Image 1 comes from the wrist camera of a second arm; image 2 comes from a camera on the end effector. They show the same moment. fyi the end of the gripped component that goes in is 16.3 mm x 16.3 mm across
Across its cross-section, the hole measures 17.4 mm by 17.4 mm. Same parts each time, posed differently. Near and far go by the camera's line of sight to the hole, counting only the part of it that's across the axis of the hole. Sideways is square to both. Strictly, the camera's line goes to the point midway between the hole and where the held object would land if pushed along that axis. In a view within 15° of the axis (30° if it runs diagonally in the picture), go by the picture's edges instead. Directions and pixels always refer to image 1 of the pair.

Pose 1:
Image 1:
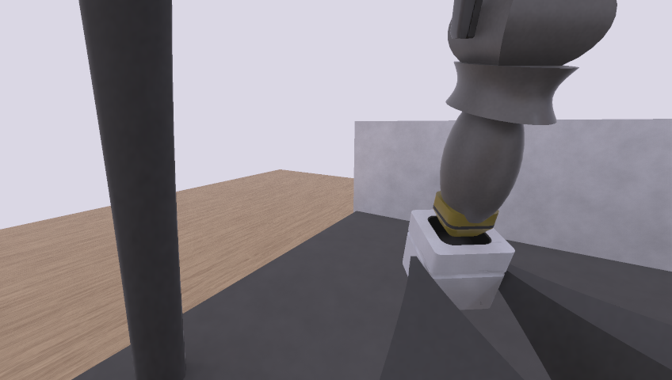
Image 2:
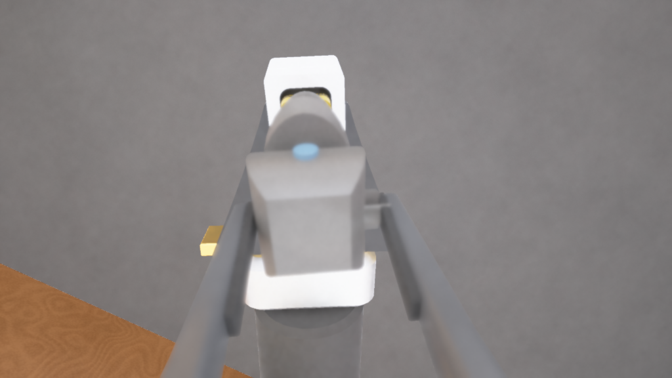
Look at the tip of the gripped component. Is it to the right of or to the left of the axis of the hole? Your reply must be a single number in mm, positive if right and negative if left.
0.0
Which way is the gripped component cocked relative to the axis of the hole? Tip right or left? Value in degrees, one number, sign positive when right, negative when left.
0
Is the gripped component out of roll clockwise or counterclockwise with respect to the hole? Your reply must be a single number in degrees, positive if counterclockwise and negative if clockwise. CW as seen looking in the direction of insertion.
0
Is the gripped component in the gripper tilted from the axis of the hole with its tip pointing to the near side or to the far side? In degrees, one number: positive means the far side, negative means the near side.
0
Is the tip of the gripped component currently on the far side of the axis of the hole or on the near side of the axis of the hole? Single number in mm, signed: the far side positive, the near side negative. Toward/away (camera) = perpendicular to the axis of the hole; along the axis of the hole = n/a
0.0
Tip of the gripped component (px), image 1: (458, 227)
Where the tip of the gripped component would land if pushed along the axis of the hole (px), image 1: (457, 228)
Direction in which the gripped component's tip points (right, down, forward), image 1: [-0.01, 0.88, 0.48]

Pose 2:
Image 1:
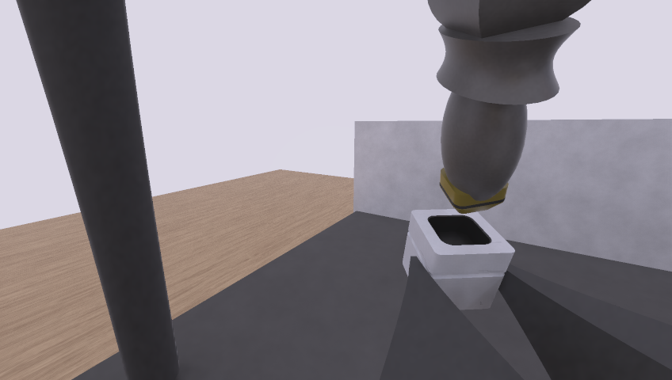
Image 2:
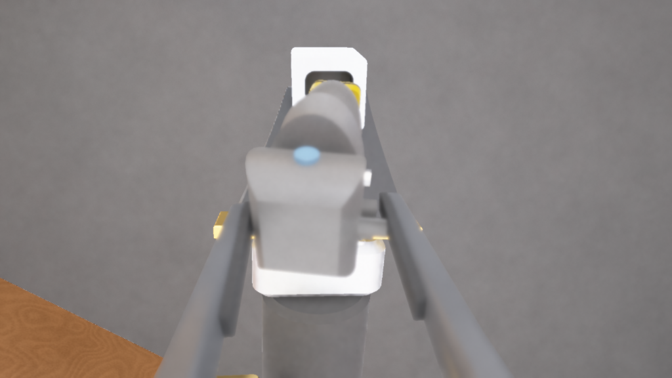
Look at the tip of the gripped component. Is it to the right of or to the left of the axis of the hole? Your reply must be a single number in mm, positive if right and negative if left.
0.8
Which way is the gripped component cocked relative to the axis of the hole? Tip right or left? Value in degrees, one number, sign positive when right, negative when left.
5
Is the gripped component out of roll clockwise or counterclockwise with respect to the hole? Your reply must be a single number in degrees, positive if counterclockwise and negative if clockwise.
-1
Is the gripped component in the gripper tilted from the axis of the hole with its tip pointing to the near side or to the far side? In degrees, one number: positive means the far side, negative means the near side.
14
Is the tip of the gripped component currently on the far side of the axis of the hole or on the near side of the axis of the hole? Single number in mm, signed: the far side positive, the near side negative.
2.0
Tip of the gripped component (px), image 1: (468, 201)
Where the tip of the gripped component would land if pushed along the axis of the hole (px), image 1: (460, 226)
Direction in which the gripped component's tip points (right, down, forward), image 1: [0.19, 0.77, 0.61]

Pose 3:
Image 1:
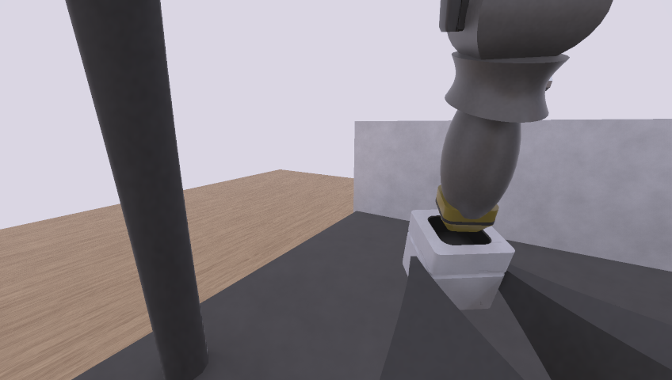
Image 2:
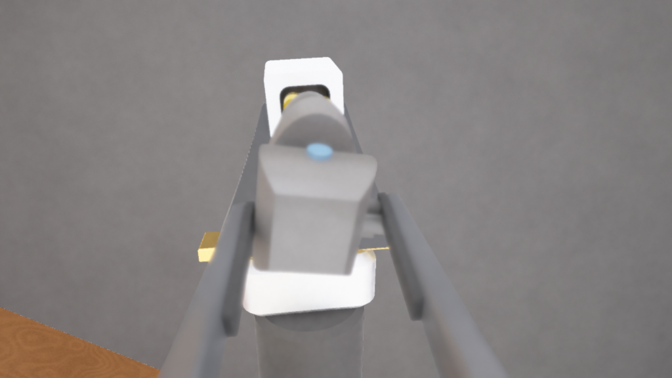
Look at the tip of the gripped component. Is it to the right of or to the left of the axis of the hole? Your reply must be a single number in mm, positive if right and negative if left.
0.1
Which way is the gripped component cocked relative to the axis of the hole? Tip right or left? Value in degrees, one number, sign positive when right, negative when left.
2
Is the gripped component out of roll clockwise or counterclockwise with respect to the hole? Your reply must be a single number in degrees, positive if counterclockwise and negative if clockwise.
-11
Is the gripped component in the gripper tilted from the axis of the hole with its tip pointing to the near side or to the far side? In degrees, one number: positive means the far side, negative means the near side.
5
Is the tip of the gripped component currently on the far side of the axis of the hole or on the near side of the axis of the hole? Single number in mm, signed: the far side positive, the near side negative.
-0.1
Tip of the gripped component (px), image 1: (460, 221)
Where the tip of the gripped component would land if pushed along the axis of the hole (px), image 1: (458, 229)
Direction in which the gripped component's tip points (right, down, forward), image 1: [0.06, 0.85, 0.53]
